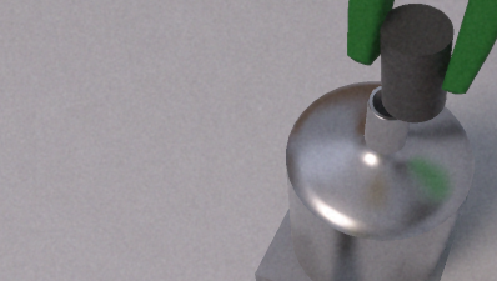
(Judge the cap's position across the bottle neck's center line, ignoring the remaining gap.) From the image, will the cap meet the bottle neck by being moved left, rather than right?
Yes
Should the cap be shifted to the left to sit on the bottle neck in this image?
Yes
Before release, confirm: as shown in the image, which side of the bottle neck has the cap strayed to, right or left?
Right
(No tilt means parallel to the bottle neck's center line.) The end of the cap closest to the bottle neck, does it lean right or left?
It leans right.
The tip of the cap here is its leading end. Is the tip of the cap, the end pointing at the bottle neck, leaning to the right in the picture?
Yes
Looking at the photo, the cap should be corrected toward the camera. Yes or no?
No
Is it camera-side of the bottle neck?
Yes.
